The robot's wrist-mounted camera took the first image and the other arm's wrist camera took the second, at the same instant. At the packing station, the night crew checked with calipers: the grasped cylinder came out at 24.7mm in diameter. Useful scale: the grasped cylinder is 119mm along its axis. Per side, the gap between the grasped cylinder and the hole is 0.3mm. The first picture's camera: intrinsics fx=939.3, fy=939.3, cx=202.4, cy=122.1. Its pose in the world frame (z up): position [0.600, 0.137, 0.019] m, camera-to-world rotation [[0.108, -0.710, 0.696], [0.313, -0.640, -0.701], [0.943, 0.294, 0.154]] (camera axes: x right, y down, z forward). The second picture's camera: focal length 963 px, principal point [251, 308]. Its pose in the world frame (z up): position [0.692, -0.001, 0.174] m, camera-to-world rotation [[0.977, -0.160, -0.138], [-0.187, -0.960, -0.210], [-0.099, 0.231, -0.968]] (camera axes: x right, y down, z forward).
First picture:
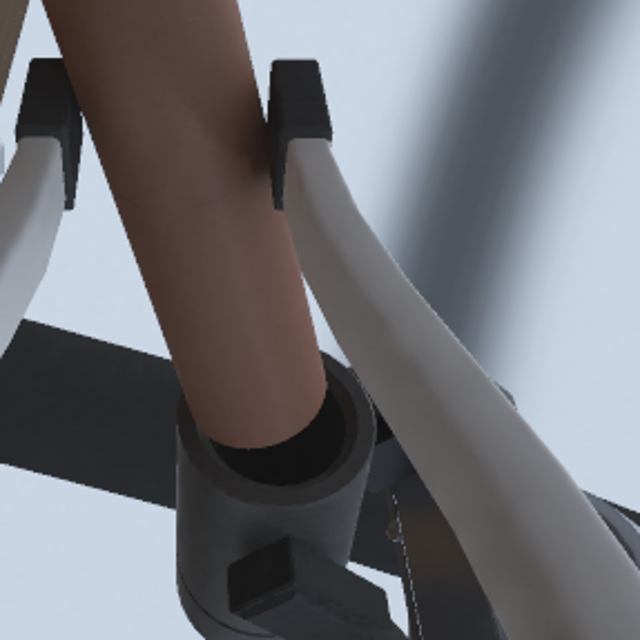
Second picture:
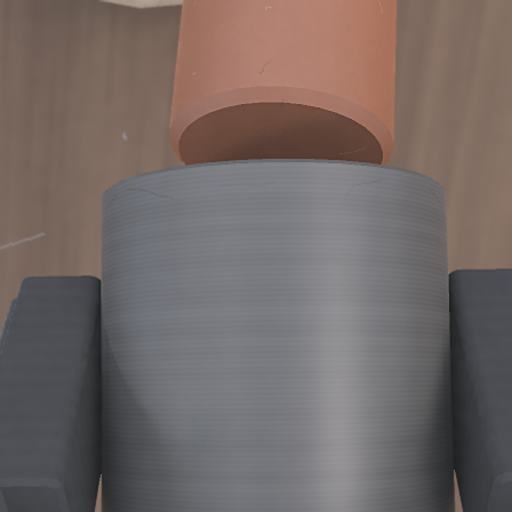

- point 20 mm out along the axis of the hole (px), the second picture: [269, 13]
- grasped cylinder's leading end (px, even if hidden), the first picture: [258, 393]
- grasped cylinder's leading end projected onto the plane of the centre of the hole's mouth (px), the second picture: [280, 203]
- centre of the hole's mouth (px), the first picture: [276, 415]

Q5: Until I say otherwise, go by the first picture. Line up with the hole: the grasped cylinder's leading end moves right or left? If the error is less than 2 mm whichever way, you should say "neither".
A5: right
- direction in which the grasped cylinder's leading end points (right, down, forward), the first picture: [0.23, 0.81, 0.54]

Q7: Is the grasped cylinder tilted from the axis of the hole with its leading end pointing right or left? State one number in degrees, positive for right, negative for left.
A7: 14.7
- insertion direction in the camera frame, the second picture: [0.01, 1.00, -0.08]
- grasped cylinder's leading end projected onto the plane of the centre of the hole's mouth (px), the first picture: [256, 411]
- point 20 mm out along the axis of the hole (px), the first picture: [284, 343]
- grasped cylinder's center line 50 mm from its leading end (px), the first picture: [192, 173]
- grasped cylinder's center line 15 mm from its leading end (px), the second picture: [287, 38]
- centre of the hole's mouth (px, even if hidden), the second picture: [272, 197]

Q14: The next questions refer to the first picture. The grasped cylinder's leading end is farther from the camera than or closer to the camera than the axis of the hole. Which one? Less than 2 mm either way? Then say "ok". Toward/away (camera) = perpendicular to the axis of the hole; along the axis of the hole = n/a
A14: ok

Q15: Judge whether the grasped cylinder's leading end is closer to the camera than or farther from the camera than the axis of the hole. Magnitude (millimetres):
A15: farther, 0.3 mm
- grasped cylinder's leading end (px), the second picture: [280, 155]

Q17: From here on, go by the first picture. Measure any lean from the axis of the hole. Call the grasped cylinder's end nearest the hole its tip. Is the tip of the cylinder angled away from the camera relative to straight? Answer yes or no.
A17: no

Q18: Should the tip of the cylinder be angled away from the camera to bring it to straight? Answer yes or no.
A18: yes

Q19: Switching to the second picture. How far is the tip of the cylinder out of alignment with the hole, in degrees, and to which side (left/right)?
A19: 4.1 degrees, left

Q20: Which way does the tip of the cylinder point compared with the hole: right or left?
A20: Left

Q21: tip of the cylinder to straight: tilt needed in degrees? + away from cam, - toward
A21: +14.3°
